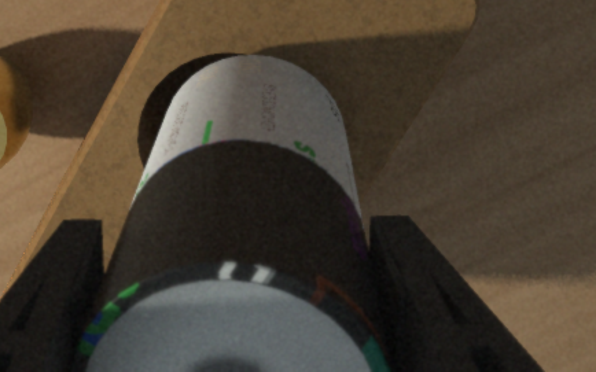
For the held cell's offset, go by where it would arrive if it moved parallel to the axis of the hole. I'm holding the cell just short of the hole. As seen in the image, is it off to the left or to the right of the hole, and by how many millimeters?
To the right, 4 mm
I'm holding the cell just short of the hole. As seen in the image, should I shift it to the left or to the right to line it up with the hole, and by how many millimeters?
To the left, 4 mm
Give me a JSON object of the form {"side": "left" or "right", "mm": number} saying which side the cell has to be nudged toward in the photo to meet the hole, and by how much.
{"side": "left", "mm": 4}
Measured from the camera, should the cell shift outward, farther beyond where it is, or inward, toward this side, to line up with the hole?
Outward
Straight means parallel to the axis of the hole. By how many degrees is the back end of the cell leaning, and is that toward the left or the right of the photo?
2.4°, toward the left.
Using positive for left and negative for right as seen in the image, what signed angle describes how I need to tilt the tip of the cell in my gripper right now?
2.4°
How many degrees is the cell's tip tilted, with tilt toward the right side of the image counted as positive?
2.4°
